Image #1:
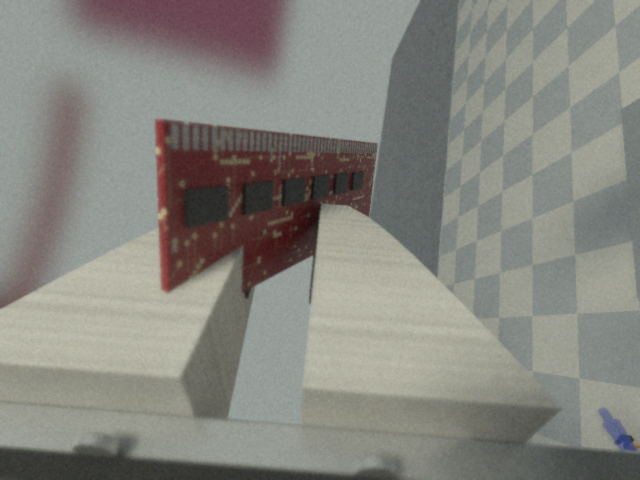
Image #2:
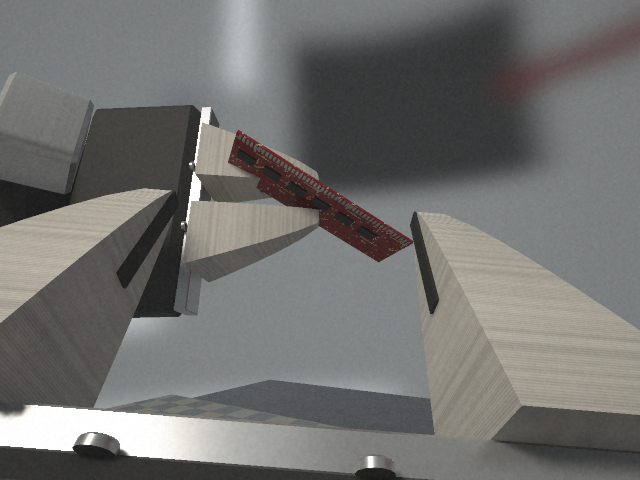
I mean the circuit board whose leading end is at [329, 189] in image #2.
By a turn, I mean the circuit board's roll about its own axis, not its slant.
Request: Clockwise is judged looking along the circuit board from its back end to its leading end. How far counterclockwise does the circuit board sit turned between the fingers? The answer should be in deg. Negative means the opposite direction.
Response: +25.2
